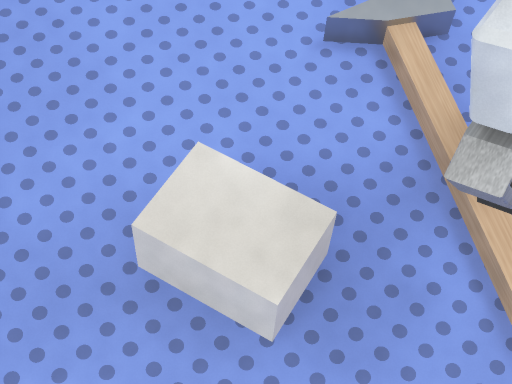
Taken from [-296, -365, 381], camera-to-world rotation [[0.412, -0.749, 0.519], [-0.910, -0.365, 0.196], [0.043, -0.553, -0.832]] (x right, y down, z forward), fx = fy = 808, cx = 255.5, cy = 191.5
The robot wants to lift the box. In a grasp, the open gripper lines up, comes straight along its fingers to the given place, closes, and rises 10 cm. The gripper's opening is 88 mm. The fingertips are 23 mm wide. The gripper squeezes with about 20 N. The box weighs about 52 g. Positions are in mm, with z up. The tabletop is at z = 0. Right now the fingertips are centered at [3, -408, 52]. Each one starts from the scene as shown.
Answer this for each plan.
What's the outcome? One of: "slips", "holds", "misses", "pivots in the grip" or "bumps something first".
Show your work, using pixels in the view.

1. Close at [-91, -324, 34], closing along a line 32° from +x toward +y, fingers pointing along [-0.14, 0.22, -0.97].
Open fingertips: [305, 168] and [335, 321]
Their height above the table: 34 mm
Way in: clear.
The fingers overlap it by 10 mm from their tips.
They meet a corner or a slope.
That's too steep for friction to hold.
Answer: slips

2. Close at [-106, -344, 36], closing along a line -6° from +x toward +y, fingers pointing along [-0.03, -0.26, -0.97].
Open fingertips: [304, 352] and [386, 212]
Their height above the table: 36 mm
Way in: clear.
Between the pads: nothing. They close 7 mm to the side of it.
Answer: misses
